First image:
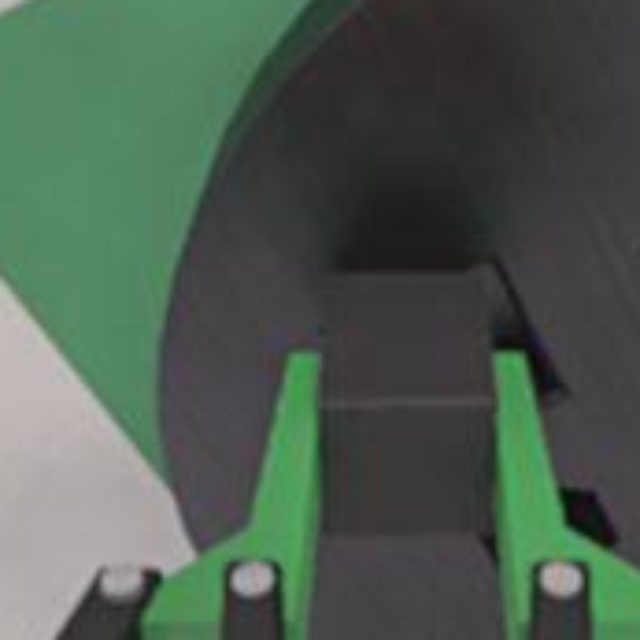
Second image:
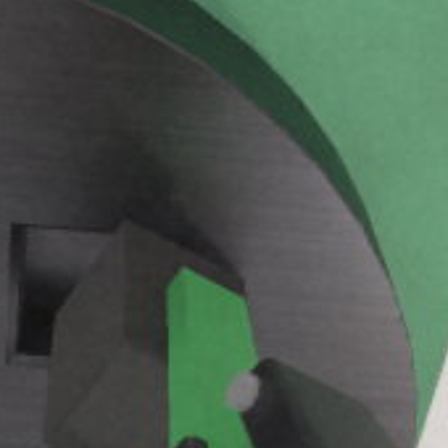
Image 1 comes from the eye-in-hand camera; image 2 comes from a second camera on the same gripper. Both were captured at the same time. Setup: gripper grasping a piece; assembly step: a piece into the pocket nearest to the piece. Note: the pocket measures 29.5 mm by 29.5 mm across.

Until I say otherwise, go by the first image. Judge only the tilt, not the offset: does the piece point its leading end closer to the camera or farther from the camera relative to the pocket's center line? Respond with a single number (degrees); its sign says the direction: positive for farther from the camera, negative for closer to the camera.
1

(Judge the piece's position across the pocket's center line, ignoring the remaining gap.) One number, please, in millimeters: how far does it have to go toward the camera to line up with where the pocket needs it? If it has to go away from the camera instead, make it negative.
-7.0 mm

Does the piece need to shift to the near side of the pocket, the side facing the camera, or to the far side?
far

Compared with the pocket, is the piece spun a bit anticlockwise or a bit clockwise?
clockwise

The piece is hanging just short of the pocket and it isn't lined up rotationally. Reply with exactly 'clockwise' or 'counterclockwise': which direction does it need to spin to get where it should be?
counterclockwise

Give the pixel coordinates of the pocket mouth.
[447, 364]

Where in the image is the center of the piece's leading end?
[405, 334]

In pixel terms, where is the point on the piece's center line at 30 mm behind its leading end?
[407, 457]

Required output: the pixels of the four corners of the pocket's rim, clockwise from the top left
[331, 333], [491, 267], [560, 395], [408, 453]

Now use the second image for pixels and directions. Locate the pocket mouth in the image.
[97, 304]

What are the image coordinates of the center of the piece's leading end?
[148, 294]

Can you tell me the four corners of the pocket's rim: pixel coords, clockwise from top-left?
[20, 231], [185, 245], [167, 371], [14, 360]

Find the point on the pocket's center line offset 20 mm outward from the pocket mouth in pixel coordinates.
[91, 378]

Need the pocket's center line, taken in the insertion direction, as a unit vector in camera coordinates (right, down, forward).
[-0.01, -0.49, 0.87]

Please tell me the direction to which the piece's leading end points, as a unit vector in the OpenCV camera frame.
[-0.02, -0.50, 0.86]

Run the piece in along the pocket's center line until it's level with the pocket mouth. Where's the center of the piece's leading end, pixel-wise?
[148, 293]

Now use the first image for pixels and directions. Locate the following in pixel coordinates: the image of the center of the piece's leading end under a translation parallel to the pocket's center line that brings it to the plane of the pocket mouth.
[405, 333]

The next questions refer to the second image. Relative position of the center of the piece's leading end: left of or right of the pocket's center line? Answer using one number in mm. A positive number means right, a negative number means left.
9.4
